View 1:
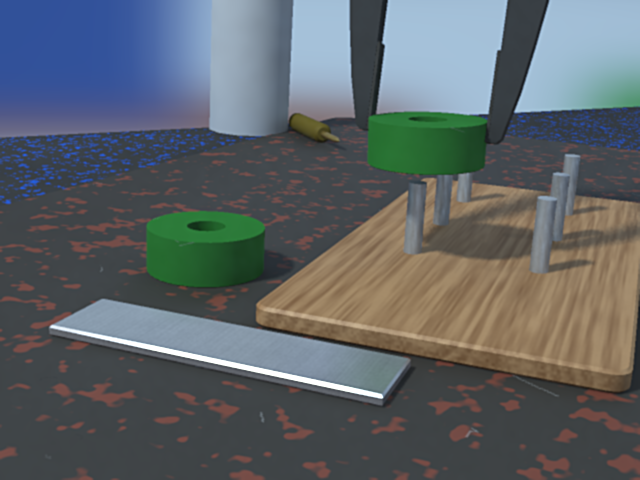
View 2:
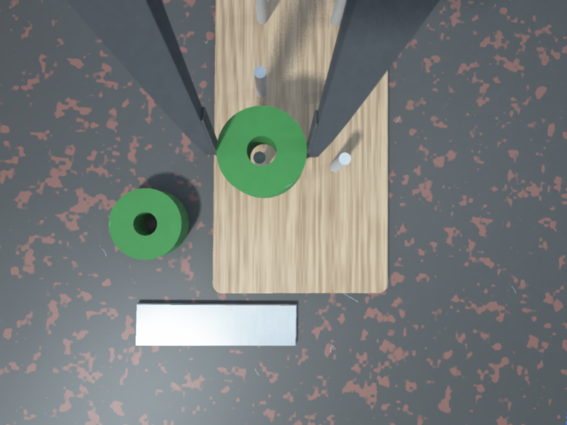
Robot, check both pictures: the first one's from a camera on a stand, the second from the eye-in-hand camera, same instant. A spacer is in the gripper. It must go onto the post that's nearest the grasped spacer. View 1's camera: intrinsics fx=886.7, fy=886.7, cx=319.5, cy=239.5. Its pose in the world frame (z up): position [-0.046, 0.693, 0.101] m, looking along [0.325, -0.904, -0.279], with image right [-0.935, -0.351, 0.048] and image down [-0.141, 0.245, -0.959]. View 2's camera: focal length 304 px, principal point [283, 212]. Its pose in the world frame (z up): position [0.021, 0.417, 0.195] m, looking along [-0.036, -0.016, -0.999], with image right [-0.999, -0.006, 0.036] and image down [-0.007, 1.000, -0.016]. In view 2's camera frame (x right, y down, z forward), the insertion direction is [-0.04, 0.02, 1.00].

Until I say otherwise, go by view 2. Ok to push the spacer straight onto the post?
No. Tilt the spacer's tail end 2° right, pivoting on its bottom. Shift the spacer 2.6 mm left. Then slide it straight on.
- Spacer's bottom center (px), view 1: [425, 163]
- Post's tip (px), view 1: [418, 182]
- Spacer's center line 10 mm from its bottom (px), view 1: [426, 135]
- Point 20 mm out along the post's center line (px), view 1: [422, 127]
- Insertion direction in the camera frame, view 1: [-0.05, 0.96, 0.28]
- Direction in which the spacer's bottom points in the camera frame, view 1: [-0.01, 0.96, 0.27]
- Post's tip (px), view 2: [259, 157]
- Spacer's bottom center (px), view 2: [263, 157]
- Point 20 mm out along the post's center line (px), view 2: [257, 149]
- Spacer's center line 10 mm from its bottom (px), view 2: [262, 153]
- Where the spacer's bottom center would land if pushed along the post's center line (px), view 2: [264, 160]
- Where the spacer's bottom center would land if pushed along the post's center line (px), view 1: [424, 183]
